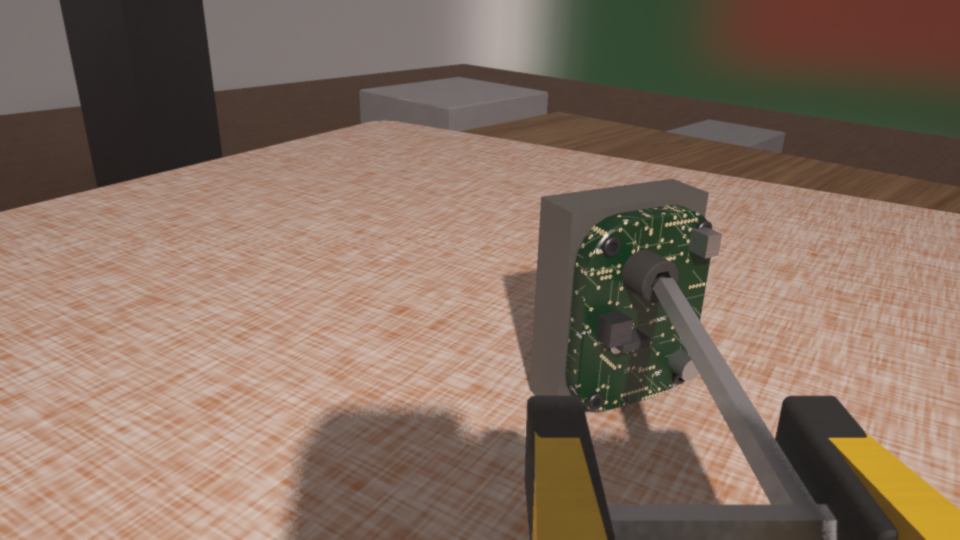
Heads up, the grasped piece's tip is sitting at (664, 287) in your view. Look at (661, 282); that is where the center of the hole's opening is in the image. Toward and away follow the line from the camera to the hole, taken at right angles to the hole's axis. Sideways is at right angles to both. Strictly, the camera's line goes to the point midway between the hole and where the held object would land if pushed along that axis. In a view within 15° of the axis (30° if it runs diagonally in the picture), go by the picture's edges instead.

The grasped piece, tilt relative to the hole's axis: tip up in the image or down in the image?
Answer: up

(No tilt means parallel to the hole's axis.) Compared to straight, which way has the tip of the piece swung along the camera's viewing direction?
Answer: Away from the camera

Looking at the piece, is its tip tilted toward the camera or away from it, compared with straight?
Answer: away

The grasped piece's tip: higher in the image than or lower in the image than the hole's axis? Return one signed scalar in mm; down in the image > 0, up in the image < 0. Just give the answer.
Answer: +0.6

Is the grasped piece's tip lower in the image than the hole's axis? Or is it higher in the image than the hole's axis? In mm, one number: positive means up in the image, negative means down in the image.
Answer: -0.6

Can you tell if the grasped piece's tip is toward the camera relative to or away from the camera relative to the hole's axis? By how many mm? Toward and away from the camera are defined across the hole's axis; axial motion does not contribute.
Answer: away, 0.4 mm
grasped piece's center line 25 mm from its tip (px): (693, 335)
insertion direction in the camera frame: [-0.46, -0.37, 0.81]
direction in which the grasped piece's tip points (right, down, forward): [0.00, -0.40, 0.92]
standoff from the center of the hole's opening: 1.4 mm
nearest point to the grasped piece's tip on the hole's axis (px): (665, 285)
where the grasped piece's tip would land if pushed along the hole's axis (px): (661, 285)
